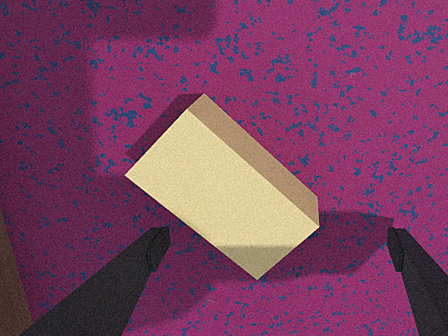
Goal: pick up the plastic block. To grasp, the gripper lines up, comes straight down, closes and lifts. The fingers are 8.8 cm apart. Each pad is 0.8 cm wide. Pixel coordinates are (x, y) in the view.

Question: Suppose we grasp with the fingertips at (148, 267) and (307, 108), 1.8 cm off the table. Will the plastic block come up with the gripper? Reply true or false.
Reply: true
